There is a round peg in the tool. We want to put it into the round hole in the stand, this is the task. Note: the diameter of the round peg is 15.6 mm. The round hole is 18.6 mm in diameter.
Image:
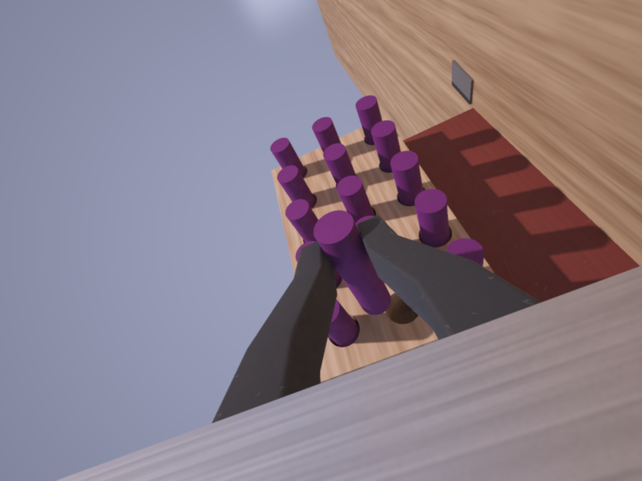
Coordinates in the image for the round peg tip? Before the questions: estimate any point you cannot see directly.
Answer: x=375, y=300
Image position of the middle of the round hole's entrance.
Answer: x=402, y=307
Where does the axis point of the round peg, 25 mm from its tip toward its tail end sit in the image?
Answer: x=361, y=275
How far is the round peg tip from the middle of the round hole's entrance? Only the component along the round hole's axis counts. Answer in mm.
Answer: 15.9 mm
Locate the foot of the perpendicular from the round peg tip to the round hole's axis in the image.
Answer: x=397, y=295
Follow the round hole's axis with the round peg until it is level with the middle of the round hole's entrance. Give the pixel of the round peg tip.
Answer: x=382, y=311
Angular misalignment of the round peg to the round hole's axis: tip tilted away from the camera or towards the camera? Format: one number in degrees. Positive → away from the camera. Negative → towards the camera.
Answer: -4
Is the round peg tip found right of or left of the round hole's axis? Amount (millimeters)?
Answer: 10.8 mm left
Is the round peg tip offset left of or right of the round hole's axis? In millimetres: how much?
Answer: 10.8 mm left
